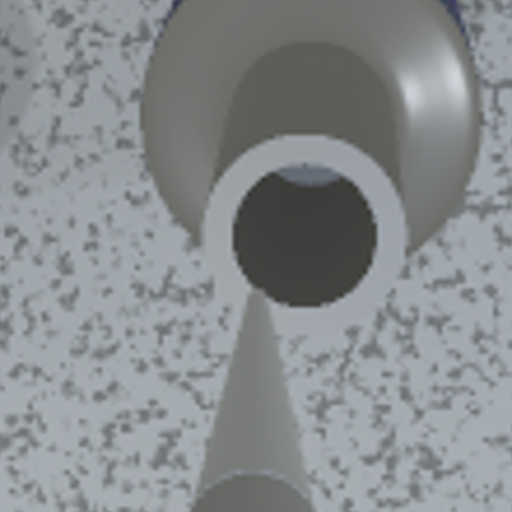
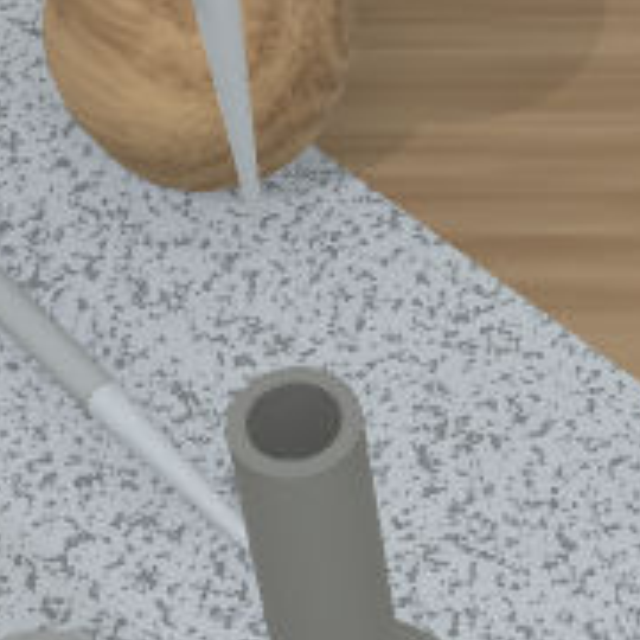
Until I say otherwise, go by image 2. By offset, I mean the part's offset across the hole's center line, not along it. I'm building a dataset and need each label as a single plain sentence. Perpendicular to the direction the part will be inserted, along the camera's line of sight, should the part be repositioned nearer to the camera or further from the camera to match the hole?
It should be repositioned nearer to the camera.
